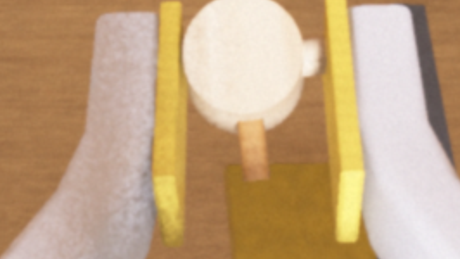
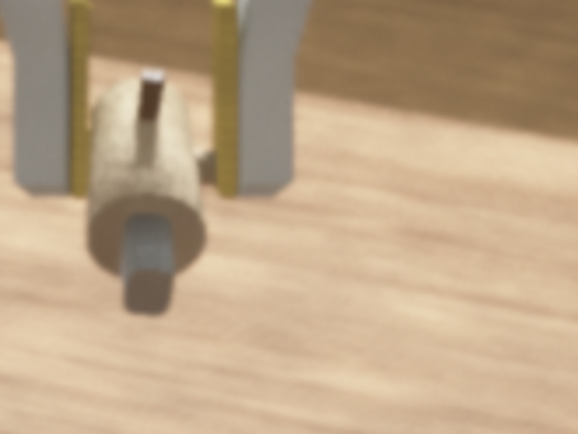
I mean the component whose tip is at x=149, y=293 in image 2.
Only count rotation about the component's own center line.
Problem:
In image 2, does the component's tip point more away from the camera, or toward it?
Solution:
toward
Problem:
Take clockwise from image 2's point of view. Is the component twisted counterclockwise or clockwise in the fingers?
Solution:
clockwise
